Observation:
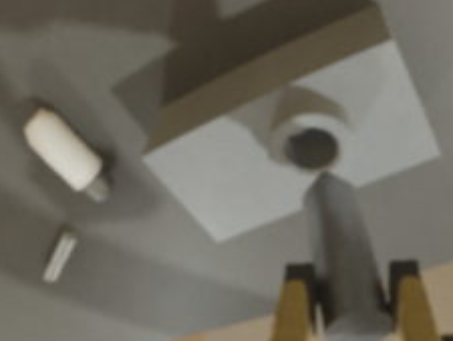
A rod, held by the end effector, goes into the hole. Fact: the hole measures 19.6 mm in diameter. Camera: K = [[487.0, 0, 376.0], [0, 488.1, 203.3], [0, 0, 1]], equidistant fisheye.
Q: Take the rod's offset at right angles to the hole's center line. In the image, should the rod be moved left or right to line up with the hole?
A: Left
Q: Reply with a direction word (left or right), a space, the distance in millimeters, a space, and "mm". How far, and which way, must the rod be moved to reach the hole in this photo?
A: left 4.3 mm
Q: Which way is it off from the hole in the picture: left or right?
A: Right
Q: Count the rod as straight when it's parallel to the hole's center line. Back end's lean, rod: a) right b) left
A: a
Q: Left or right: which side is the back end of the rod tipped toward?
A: Right
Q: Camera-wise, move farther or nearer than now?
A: Nearer
